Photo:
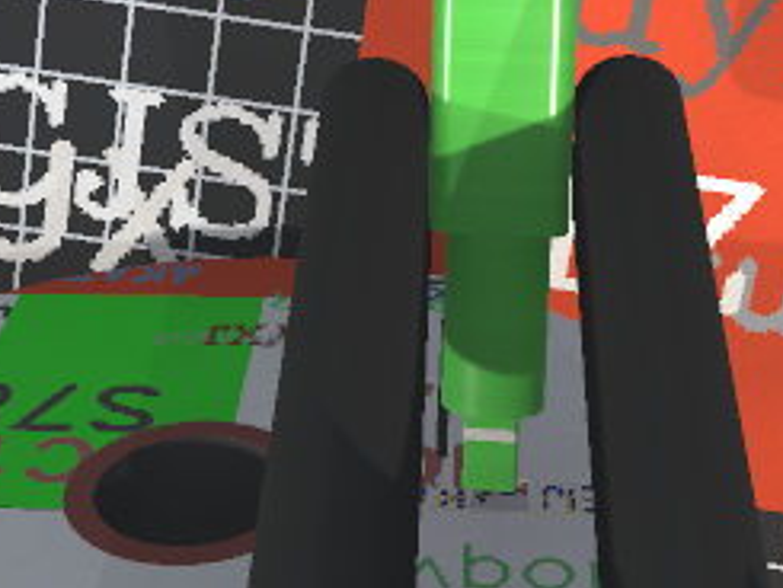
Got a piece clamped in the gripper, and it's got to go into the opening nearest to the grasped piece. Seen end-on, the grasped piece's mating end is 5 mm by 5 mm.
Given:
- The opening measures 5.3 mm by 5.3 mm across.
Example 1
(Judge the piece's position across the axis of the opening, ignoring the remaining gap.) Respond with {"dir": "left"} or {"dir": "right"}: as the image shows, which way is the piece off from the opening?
{"dir": "left"}
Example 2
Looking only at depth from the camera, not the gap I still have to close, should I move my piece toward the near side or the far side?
Toward the far side.
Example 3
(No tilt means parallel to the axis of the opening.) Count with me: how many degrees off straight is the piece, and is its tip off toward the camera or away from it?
10.0 degrees, toward the camera.
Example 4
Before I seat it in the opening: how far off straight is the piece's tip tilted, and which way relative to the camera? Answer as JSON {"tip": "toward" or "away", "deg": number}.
{"tip": "toward", "deg": 10.0}
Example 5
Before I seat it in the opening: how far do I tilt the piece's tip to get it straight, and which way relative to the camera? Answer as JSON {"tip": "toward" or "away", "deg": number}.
{"tip": "away", "deg": 10.0}
